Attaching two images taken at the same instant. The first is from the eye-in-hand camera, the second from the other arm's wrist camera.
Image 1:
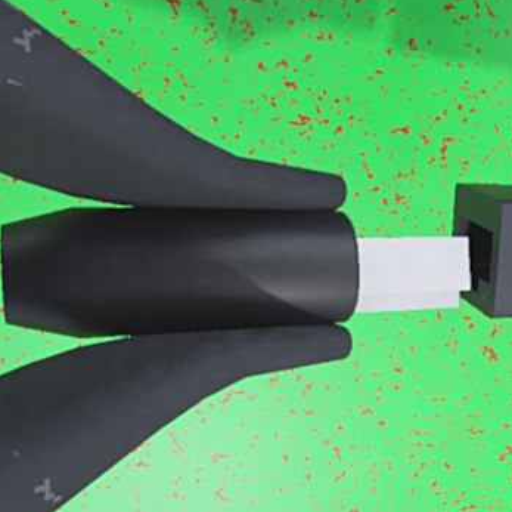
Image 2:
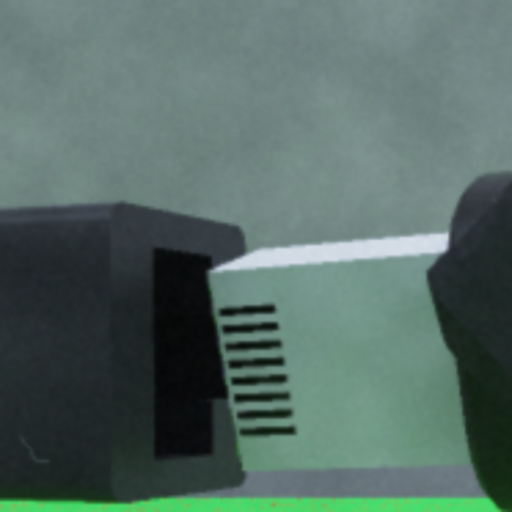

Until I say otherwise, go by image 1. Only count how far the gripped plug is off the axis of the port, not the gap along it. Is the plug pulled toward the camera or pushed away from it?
pushed

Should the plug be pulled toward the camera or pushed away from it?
pulled

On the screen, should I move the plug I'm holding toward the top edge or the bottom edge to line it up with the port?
top

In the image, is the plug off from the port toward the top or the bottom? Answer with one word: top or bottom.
bottom

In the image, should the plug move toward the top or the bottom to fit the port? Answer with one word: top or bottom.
top

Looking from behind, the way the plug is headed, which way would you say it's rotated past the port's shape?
Counterclockwise.

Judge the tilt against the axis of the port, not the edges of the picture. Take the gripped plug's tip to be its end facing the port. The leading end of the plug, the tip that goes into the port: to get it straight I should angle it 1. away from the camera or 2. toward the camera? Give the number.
2

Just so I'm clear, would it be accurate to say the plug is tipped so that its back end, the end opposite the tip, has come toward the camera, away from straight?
Yes
